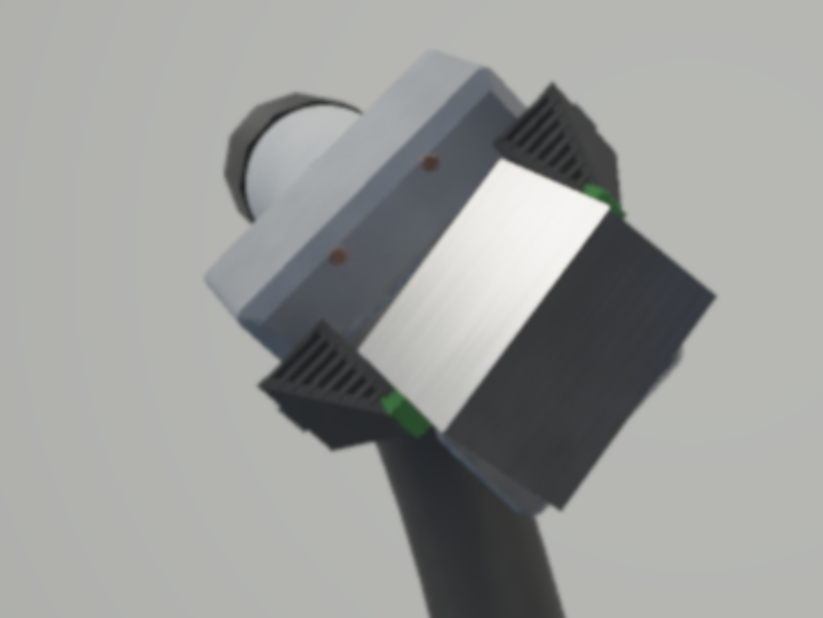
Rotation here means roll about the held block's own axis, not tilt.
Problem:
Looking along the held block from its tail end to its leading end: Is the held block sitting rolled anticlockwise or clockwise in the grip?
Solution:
Clockwise
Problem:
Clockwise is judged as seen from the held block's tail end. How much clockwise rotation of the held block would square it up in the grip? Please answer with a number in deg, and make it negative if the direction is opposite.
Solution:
-7.5
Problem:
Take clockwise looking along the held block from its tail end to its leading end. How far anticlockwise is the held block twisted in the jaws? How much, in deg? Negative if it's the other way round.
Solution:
-7.5
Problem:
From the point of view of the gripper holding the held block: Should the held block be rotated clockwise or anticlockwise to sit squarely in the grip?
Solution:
Anticlockwise
